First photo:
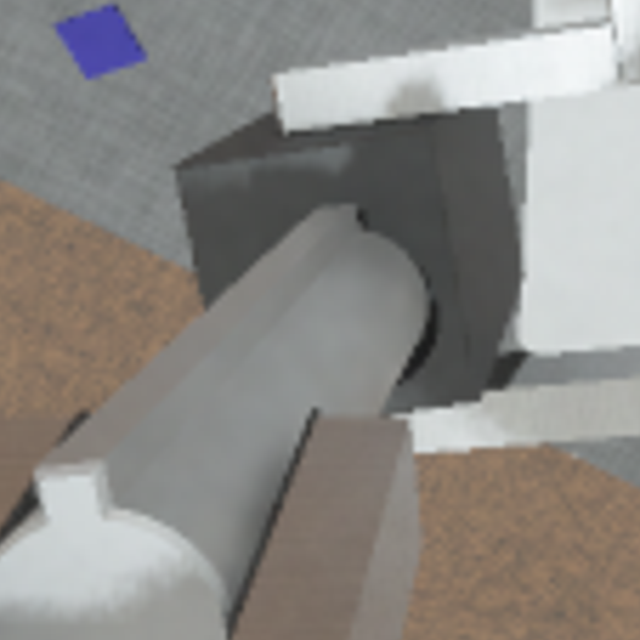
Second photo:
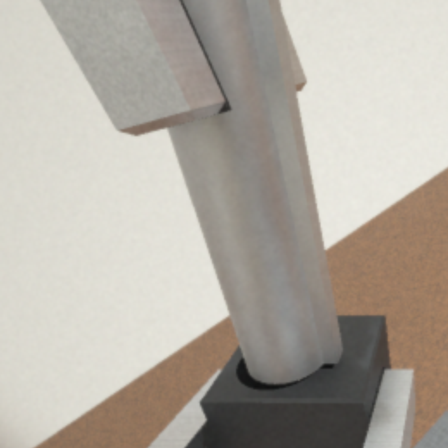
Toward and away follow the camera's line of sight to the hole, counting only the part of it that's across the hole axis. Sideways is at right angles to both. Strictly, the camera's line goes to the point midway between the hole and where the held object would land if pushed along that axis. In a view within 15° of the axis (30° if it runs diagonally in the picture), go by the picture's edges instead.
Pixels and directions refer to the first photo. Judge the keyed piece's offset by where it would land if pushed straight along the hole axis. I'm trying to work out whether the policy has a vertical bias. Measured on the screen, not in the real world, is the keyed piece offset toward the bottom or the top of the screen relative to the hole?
Top
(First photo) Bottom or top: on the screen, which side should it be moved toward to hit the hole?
bottom
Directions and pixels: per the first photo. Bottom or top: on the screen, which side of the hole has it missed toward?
top
